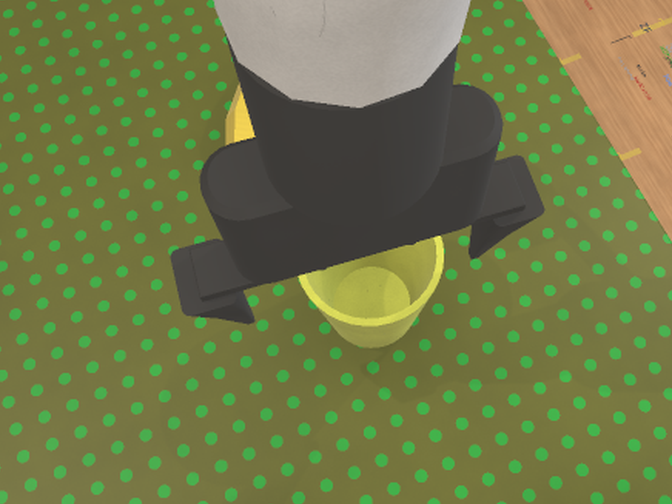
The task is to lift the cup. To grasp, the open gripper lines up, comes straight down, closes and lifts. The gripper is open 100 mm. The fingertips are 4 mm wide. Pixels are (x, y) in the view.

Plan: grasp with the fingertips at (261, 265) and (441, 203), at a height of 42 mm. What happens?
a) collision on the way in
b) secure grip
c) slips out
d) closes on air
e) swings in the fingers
c
